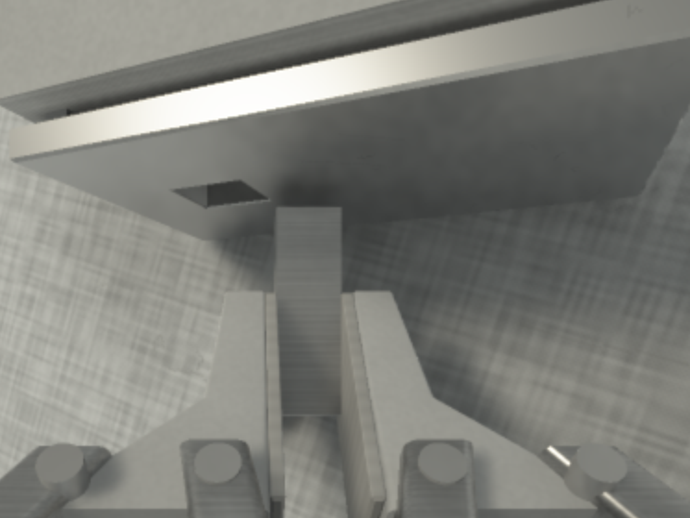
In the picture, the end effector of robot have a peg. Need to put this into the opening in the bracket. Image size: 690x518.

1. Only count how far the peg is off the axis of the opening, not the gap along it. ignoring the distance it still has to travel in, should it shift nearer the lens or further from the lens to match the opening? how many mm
nearer the lens, 3.8 mm
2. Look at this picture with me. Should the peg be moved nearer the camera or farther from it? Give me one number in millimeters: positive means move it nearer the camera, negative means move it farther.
+3.8 mm
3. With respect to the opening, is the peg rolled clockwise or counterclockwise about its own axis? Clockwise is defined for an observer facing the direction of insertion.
clockwise
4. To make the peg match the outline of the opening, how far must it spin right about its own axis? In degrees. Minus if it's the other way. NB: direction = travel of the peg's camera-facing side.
-24
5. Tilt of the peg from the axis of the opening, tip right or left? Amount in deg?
0°
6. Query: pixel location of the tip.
(305, 213)
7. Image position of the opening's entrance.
(222, 195)
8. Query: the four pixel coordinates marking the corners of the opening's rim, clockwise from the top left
(171, 190), (239, 180), (270, 200), (207, 208)
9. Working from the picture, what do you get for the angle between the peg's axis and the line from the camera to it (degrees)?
75
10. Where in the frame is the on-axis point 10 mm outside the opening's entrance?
(222, 272)
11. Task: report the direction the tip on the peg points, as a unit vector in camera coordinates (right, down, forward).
[0.00, -1.00, 0.01]
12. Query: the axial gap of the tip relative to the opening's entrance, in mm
1.5
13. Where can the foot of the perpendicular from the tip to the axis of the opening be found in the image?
(222, 206)
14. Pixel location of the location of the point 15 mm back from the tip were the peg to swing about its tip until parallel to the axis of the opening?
(306, 323)
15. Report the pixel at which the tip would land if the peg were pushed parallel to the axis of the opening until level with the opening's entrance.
(305, 203)
